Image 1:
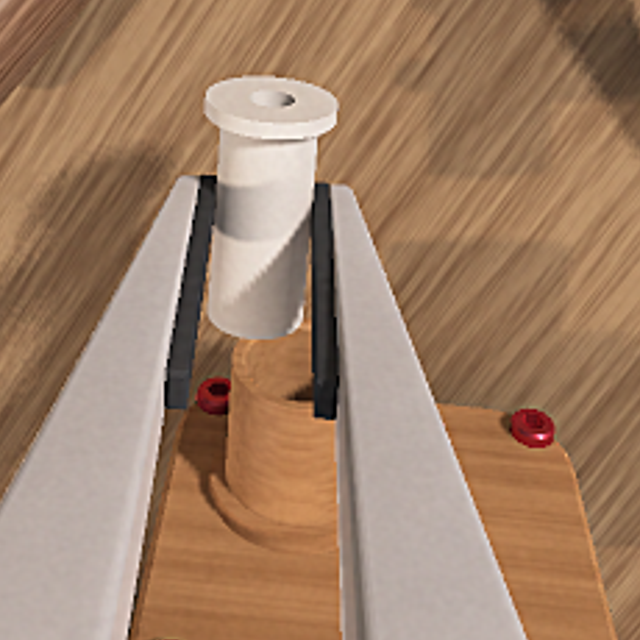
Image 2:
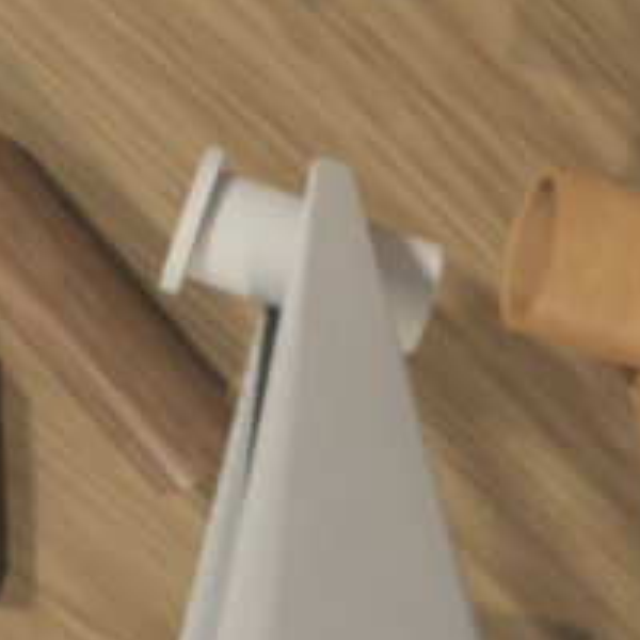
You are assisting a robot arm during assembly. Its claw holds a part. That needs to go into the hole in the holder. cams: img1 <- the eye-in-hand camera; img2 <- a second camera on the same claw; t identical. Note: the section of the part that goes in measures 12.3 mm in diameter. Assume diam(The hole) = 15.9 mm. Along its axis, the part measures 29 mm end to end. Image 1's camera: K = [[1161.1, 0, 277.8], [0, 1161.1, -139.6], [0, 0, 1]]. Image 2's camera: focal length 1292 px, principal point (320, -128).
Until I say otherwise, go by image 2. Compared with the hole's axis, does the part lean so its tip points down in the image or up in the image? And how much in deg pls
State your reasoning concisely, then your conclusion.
Tip at (424, 298)
20 mm back along its center line: (257, 240)
If it were straight, that would be at (255, 248)
The difference has a component of 7.3 px up in the image
At about 9.2 px/mm, that's 7.3 / 9.2 = 0.8 mm
Its back end leans asin(0.8 / 20) = 2° that way, so its tip points down in the image
So: 2° down
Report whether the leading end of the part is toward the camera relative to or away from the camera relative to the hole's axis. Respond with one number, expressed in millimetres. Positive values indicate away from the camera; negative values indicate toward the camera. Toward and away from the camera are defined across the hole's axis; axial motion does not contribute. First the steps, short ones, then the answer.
Image 2: tip at (424, 298), hole at (528, 244)
Image 1: tip at (255, 313), hole at (304, 360)
Let g be the gap along the axis, d the offset away from image 2's camera, and s the offset downward in image 2
s ≈ 9.2 mm
In image 2 it looks 9.8 mm out along the axis: 0.96 g + 0.27 d - 0.01 s = 9.8
In image 1 it looks -6.7 mm across the axis (right is positive): -0.49 d - 0.87 s = -6.7
Solving: g = 11.1 mm, d = -2.7 mm
So: -2.7
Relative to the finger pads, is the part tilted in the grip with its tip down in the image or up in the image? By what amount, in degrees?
1° down
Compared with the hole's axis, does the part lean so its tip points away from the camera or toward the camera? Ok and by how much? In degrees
3° toward
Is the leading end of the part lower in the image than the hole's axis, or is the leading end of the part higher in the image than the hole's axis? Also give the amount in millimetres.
9.2 mm lower
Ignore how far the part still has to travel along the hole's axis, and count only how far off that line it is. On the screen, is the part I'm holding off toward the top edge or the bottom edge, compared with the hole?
bottom
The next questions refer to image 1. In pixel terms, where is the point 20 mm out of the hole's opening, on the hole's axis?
(314, 226)
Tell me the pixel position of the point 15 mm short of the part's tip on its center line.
(263, 202)
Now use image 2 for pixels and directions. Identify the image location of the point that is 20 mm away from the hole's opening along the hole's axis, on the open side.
(366, 195)
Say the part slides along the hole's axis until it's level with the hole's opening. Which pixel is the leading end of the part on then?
(515, 326)
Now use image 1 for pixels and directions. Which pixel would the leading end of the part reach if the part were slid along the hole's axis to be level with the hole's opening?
(250, 388)
